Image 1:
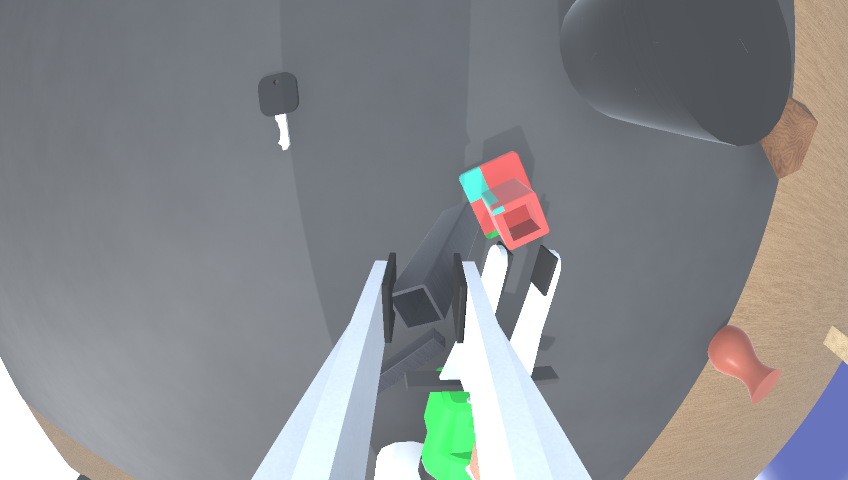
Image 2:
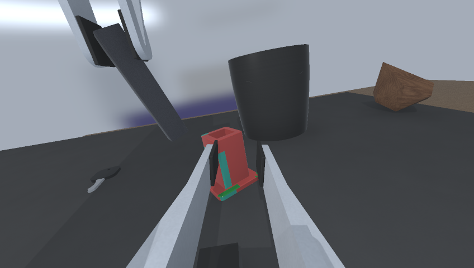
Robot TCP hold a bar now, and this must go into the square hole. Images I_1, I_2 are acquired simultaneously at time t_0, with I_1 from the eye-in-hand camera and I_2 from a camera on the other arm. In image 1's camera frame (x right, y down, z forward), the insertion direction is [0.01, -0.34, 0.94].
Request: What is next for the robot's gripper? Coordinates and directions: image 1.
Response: Tilt the bar's rear end 16° right and 5° up in the image, pivoting on its tip. Shift the bar 34 mm right and 3 mm down in the image. Then guide it straight in.

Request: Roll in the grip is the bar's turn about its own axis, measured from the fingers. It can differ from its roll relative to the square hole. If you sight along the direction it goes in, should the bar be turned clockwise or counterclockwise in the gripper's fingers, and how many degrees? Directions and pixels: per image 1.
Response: Clockwise, 28 degrees
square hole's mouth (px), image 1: [522, 221]
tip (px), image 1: [461, 218]
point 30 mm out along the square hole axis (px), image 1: [538, 240]
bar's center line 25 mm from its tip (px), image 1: [451, 238]
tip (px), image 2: [178, 134]
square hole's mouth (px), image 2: [220, 133]
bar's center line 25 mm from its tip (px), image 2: [159, 108]
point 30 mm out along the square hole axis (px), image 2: [213, 96]
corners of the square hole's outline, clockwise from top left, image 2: [207, 134], [224, 128], [235, 131], [216, 138]
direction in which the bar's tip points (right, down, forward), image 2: [0.41, 0.81, 0.42]
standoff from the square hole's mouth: 5 mm
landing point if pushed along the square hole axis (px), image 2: [180, 140]
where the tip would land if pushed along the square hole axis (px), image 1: [460, 216]
